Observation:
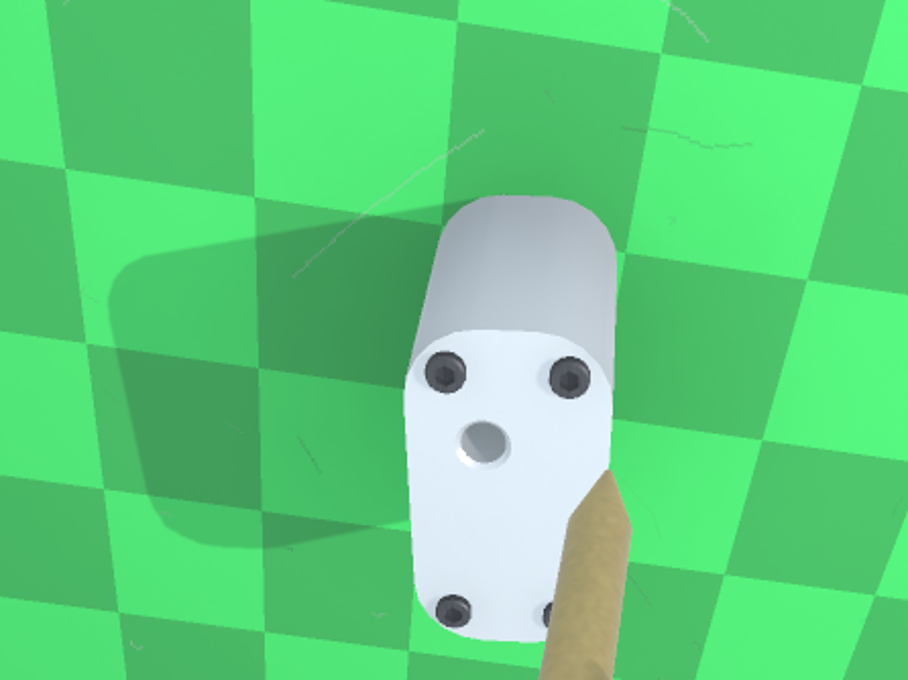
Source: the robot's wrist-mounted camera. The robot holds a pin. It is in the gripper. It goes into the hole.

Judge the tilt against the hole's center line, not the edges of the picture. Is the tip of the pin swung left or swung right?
It's swung right.

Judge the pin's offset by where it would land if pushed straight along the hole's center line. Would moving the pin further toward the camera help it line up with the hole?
No

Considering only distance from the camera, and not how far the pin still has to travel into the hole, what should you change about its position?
Move it farther from the camera

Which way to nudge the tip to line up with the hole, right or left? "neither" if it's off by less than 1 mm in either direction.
left

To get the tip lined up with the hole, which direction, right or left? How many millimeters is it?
left, 13.3 mm

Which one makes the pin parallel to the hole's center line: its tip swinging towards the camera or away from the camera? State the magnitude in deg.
away, 2°

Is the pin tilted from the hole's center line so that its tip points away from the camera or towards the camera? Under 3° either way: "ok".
ok

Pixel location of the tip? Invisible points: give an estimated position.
(608, 473)

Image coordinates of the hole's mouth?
(482, 445)

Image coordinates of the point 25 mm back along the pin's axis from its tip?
(577, 665)

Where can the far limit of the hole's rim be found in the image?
(481, 465)

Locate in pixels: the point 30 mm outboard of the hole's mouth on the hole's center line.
(461, 588)

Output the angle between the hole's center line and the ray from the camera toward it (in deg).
32°

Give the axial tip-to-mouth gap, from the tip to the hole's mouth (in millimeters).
50.5 mm

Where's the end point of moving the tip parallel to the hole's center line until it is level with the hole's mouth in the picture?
(616, 226)

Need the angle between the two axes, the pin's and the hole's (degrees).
4°
